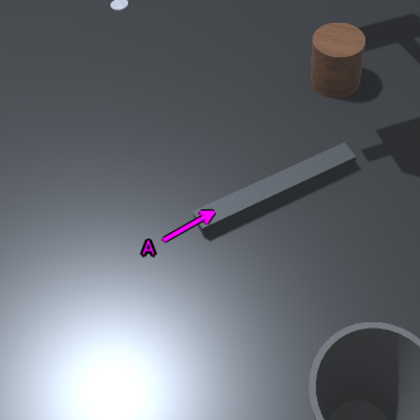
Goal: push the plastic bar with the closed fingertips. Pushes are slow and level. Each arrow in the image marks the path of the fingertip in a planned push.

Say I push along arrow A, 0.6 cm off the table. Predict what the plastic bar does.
It slides along with almost no turn.
